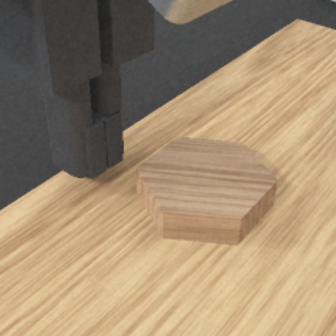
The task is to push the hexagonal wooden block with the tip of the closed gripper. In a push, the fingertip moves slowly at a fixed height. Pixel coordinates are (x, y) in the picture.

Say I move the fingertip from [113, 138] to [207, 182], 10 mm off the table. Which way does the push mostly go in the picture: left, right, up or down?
right

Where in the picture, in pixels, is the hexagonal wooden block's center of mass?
[205, 187]

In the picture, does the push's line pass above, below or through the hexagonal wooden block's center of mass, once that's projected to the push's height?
Through it

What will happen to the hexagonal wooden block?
It slides along with almost no turn.
